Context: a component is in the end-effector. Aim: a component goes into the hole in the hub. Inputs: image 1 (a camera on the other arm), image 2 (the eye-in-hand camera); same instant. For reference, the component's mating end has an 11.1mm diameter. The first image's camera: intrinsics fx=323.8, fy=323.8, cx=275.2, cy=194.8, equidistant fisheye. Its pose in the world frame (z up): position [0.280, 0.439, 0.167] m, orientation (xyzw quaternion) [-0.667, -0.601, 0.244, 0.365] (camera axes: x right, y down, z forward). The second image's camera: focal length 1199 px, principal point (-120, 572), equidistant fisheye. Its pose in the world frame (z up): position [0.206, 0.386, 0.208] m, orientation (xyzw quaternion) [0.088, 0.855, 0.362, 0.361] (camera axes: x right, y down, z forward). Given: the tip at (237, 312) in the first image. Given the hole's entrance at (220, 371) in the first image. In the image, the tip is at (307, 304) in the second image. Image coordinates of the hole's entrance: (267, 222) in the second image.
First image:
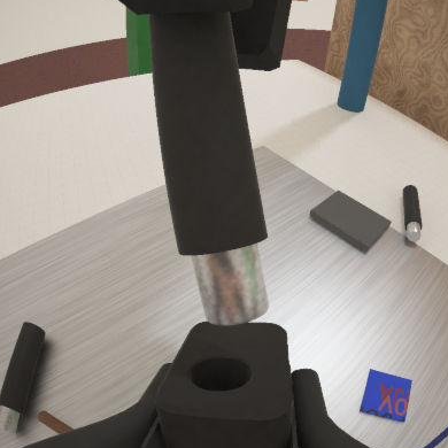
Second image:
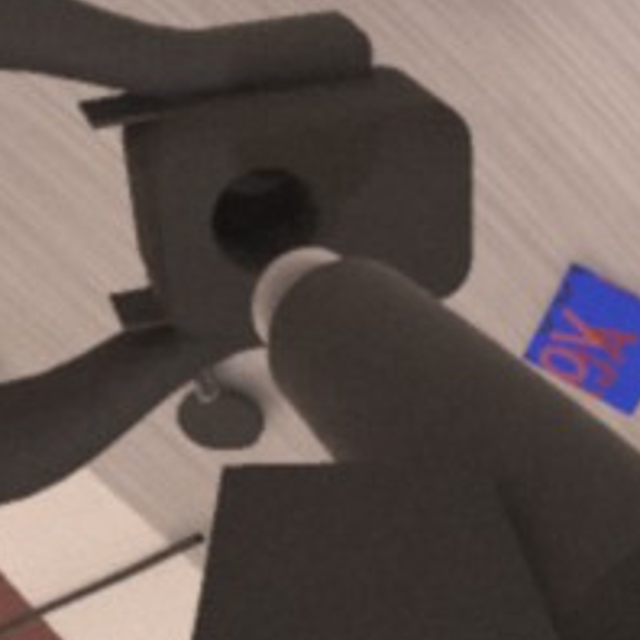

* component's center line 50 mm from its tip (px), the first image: (190, 30)
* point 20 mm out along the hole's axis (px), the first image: (214, 269)
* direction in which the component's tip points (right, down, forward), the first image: [0.17, 0.98, 0.02]
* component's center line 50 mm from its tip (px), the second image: (552, 543)
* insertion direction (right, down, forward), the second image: [0.03, -0.62, 0.78]
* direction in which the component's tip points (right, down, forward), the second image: [0.03, -0.47, 0.88]
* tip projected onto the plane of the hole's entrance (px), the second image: (274, 253)
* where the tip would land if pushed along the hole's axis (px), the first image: (240, 371)
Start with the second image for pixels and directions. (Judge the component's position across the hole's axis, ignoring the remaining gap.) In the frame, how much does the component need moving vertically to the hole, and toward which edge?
3.4 mm, toward the top edge
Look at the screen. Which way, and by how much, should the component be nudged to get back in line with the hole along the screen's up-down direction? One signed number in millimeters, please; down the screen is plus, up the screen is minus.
-3.4 mm
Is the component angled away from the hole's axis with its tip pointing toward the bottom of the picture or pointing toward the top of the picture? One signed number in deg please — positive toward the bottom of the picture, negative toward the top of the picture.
10
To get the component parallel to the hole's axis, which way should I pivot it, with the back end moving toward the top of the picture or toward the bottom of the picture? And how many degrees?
down, 10°
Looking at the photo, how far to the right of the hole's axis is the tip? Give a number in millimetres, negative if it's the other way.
1.3
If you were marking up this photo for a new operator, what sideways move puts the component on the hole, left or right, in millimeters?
Left, 1.3 mm
